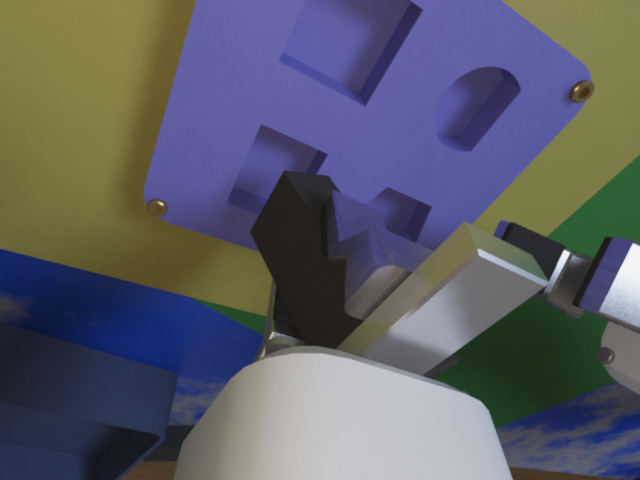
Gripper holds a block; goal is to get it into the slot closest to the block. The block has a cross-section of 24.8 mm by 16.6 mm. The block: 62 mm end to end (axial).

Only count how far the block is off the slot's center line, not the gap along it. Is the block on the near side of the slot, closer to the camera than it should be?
No
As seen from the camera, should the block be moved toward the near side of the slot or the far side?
near
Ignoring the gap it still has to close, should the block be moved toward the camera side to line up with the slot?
Yes
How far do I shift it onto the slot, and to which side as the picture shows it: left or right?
3.9 mm to the left
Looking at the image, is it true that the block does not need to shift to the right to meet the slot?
Yes
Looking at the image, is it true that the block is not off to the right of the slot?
No
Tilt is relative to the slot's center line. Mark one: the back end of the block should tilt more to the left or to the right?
left
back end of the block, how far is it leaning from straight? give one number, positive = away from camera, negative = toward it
+14.6°
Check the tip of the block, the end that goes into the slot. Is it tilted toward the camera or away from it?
Toward the camera
